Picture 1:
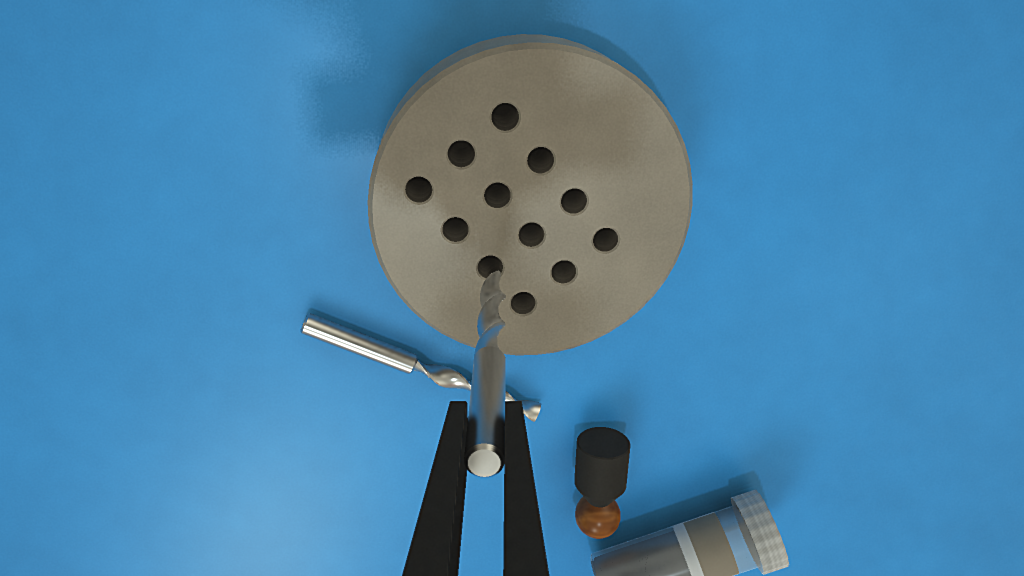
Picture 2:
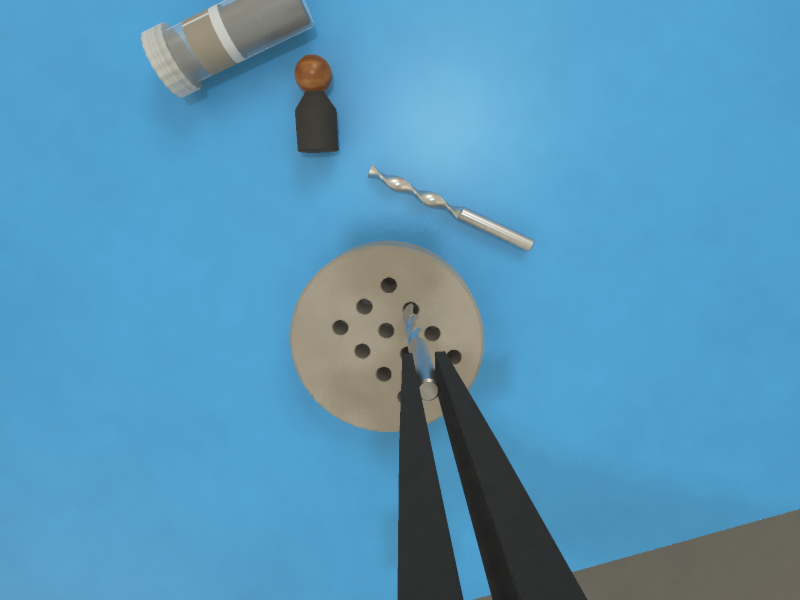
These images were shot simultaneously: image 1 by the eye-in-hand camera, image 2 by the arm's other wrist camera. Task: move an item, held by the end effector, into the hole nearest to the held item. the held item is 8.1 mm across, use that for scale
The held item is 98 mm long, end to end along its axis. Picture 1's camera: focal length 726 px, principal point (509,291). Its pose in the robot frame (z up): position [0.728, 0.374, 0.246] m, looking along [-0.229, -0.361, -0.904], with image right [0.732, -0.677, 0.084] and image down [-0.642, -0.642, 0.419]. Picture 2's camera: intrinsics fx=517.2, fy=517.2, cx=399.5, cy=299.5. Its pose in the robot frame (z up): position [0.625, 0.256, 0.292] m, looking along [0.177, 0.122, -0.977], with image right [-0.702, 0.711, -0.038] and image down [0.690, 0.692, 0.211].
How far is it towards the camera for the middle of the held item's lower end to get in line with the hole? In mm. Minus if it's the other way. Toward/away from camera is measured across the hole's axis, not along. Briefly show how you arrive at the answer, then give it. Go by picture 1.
Picture 1: leading end at (493,281), hole at (490,268)
Picture 2: leading end at (409,310), hole at (410,310)
Let g be the gap along the axis, d the offset away from picture 1's camera, and s the offset to the right in picture 1
s ≈ 0.5 mm
In picture 1 it looks 4.4 mm out along the axis: 0.39 g + 0.92 d = 4.4
In picture 2 it looks 0.4 mm out along the axis: 0.23 g - 0.94 d + 0.24 s = 0.4
Solving: g = 7.6 mm, d = 1.6 mm
Final answer: 1.6
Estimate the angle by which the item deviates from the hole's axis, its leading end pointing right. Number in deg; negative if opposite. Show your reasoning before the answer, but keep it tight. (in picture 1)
Leading end at (493,281)
50 mm back along its center line: (490,352)
If it were straight, that would be at (506,359)
The difference has a component of 15.0 px left
At about 3.88 px/mm, that's 15.0 / 3.88 = 3.9 mm
Its rear end leans asin(3.9 / 50) = 4° that way, so its leading end points right
Final answer: 4
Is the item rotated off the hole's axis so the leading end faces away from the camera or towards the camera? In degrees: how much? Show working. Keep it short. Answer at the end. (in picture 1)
If it were straight, the item would be seen about 24° from end-on
It's seen about 21° from end-on
Its rear end leans 24 - 21 = 3° towards the camera, so its leading end points away from the camera
Final answer: Away, 3°
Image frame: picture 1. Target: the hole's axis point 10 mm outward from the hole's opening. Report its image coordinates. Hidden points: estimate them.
(492,280)
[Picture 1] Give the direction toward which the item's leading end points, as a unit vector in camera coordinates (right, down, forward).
[0.00, -0.38, 0.93]
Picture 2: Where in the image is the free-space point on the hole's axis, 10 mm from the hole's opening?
(410,314)
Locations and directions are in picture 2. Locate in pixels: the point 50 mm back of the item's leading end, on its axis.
(416,343)
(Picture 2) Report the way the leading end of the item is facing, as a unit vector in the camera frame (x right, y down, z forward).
[-0.05, -0.25, 0.97]
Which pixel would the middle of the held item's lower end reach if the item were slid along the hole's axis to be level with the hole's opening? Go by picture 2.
(409,307)
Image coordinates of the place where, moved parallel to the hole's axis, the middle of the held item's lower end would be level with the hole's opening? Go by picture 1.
(492,271)
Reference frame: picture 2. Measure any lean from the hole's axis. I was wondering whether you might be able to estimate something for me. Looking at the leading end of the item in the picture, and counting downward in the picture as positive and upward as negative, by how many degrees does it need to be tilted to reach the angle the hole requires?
+2°
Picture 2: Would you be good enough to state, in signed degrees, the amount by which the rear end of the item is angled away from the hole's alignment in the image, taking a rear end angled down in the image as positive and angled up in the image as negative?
+2°
